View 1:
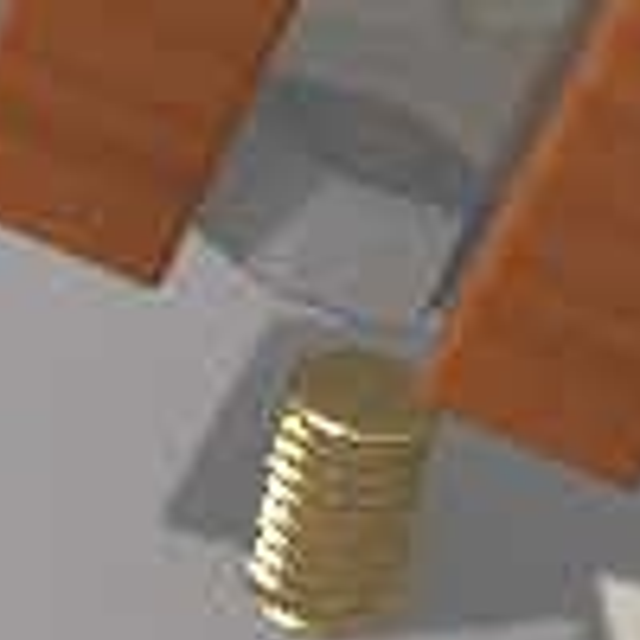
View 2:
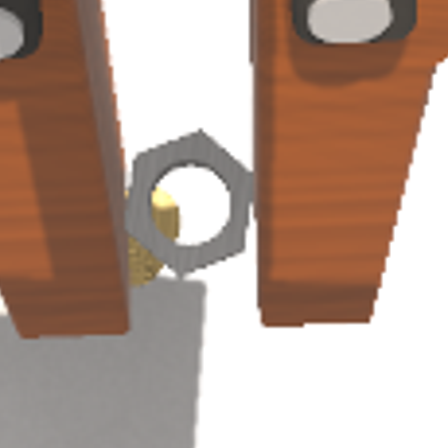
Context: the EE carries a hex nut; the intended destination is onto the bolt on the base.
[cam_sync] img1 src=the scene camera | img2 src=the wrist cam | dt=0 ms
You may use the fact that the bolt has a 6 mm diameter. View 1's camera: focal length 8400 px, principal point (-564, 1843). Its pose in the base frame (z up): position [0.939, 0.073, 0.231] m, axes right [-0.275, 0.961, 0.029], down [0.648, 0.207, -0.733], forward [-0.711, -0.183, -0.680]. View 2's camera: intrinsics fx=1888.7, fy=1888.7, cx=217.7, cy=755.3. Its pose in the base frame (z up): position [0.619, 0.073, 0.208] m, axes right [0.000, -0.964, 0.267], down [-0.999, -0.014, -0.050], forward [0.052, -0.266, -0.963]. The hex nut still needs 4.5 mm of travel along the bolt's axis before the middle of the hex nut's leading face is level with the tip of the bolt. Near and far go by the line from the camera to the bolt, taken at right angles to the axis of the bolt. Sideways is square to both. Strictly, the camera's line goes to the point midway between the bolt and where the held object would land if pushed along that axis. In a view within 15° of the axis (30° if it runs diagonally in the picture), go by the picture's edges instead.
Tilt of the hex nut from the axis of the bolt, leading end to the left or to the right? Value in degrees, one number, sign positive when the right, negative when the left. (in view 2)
4
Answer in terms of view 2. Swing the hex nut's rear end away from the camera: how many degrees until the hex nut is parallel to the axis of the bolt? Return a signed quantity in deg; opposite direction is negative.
18
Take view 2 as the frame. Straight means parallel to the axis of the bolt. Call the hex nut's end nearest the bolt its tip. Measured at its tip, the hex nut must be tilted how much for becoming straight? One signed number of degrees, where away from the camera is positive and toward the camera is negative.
-18°
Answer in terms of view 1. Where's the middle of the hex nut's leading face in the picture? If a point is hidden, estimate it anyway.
(314, 263)
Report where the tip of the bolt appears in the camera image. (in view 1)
(364, 391)
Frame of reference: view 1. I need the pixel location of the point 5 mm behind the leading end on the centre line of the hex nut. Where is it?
(369, 143)
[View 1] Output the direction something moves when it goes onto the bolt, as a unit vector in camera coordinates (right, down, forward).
[-0.10, 0.71, 0.70]
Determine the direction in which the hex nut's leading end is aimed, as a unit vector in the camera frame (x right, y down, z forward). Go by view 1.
[-0.35, 0.79, 0.50]
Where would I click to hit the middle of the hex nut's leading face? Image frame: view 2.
(191, 207)
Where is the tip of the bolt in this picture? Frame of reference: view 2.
(147, 217)
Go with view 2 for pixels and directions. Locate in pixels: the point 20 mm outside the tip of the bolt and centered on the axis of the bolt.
(189, 122)
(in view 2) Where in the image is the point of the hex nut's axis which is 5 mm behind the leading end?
(189, 202)
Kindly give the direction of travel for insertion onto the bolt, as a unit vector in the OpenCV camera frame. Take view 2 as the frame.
[-0.19, 0.06, 0.98]
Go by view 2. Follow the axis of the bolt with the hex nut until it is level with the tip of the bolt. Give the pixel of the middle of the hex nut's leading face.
(181, 226)
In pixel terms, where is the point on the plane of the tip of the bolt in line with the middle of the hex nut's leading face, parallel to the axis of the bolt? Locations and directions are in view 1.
(293, 365)
